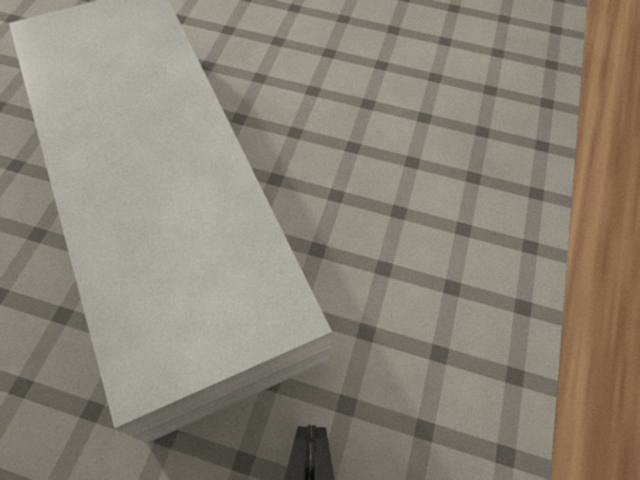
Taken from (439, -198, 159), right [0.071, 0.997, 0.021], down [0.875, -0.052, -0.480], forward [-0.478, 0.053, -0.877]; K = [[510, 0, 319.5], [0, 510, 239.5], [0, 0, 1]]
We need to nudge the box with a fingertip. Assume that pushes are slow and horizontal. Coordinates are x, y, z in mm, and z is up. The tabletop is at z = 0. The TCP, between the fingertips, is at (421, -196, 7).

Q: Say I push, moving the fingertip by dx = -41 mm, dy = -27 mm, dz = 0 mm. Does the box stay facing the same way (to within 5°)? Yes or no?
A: Yes

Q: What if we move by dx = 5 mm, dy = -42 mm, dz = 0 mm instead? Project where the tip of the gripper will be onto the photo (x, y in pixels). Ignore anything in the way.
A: (157, 477)

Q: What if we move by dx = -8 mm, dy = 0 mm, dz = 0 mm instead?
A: (309, 416)

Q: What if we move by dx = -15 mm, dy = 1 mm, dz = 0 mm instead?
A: (309, 391)

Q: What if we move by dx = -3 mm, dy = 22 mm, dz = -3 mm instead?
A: (385, 430)
